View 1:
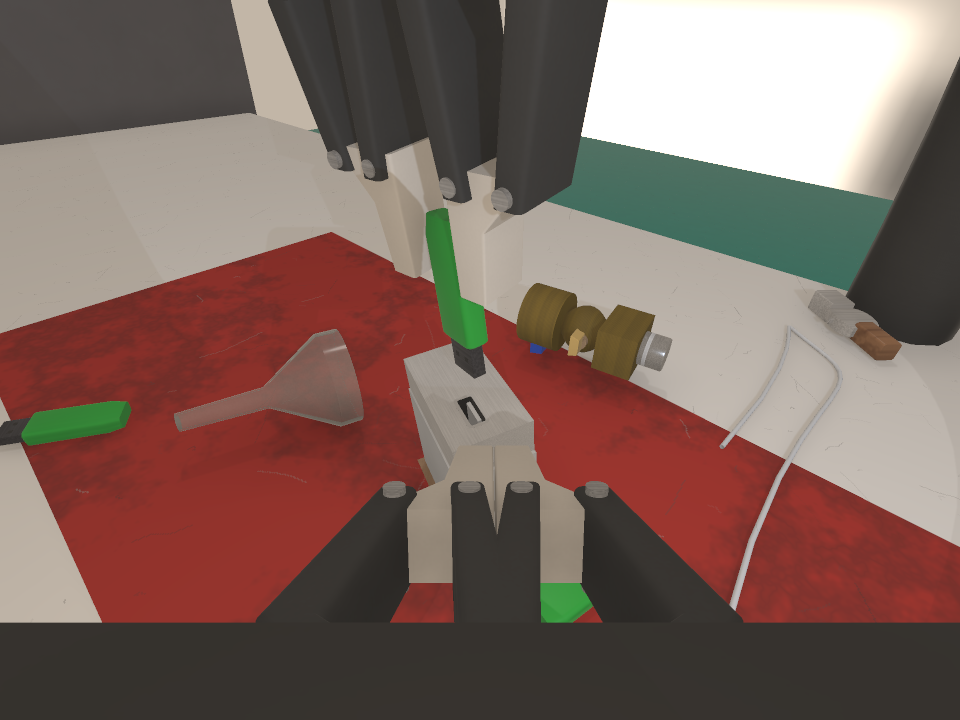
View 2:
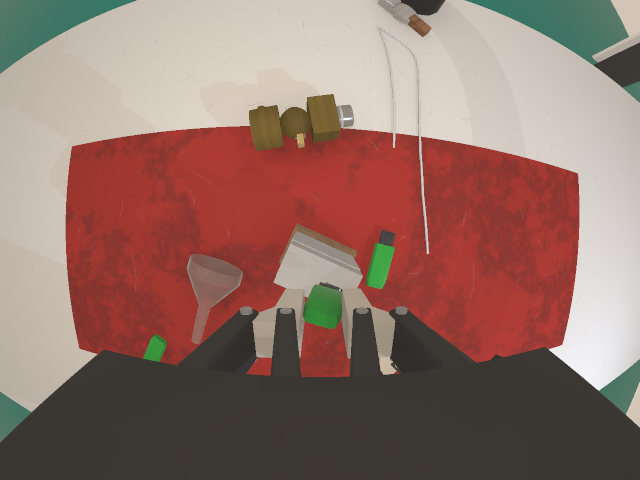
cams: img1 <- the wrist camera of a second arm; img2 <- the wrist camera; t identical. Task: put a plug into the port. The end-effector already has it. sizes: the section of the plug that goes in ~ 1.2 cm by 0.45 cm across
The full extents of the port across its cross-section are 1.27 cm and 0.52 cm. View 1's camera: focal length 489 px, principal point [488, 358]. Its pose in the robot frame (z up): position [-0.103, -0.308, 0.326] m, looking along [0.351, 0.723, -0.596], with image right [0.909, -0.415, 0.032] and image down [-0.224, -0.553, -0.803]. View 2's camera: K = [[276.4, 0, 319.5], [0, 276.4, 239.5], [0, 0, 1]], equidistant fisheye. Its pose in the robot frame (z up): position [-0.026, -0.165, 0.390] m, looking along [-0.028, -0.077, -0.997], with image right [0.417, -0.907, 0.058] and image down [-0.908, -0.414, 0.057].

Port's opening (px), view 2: [333, 289]
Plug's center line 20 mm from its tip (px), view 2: [326, 298]
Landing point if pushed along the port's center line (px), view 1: [473, 396]
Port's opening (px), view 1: [471, 410]

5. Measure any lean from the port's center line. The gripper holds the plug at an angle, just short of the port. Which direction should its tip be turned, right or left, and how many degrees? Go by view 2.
Left, 6 degrees

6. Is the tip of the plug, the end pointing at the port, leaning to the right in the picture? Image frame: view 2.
Yes

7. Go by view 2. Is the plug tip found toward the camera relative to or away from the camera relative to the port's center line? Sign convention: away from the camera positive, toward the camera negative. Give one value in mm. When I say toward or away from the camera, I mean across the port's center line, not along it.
-5.8

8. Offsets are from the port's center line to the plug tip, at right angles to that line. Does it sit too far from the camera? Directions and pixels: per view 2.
No.
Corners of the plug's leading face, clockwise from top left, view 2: [319, 281], [339, 287], [337, 294], [318, 288]

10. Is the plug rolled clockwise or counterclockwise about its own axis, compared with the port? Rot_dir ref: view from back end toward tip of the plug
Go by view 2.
Counterclockwise

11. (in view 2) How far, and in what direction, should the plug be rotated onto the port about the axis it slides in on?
10 degrees clockwise
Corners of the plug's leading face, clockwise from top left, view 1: [454, 364], [466, 358], [486, 373], [474, 379]
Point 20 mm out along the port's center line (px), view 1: [465, 363]
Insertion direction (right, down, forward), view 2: [-0.01, -0.15, 0.99]
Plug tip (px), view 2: [328, 288]

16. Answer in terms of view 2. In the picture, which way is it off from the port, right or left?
left

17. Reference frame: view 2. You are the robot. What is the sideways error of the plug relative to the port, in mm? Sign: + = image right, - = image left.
-2.8 mm
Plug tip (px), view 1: [470, 368]

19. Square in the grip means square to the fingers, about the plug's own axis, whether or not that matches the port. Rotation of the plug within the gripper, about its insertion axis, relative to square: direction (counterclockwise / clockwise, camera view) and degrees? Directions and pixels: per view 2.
clockwise, 15°

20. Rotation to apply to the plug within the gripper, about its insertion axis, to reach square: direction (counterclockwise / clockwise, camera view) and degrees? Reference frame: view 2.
counterclockwise, 15°

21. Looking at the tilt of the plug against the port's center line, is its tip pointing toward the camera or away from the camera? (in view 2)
Away

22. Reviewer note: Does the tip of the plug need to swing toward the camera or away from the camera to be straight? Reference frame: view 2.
The tip needs to swing 4° toward the camera.
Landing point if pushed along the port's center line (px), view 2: [327, 281]
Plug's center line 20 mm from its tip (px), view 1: [461, 313]
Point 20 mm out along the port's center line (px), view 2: [335, 300]
